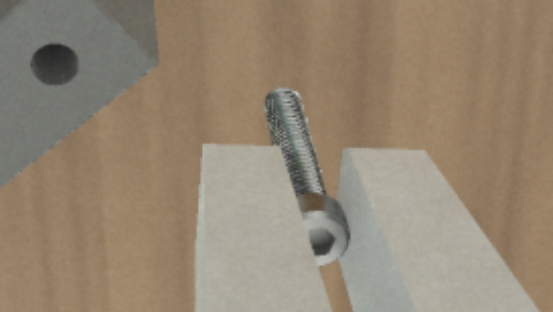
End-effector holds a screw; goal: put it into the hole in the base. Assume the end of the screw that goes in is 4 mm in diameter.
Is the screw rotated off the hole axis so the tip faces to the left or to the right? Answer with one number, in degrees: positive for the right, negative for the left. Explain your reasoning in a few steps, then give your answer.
Tip at (282,102)
20 mm back along its center line: (309,217)
If it were straight, that would be at (309,217)
The difference has a component of 0.0 px to the left
At about 11.17 px/mm, that's 0.0 / 11.17 = 0.0 mm
Its back end leans asin(0.0 / 20) = 0° that way
Answer: 0

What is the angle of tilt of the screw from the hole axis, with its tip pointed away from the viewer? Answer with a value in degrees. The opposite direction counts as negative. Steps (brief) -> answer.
If it were straight, the screw would be seen about 32° from end-on
It's seen about 32° from end-on
Its back end leans 32 - 32 = 0°
Answer: 0

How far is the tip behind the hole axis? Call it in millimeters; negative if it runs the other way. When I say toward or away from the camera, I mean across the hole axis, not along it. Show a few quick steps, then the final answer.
Tip at (282,102), hole at (54,64)
Gap along the axis ≈ 5.3 mm
Pushed straight in, it lands at (276,77)
Its miss has a component of 35.4 px away from the viewer
Scale that way ≈ 8.13 px/mm
Offset = 35.4 / 8.13 = 4.4 mm
Answer: 4.4

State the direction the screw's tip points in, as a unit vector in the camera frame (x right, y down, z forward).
[0.03, -0.51, 0.86]
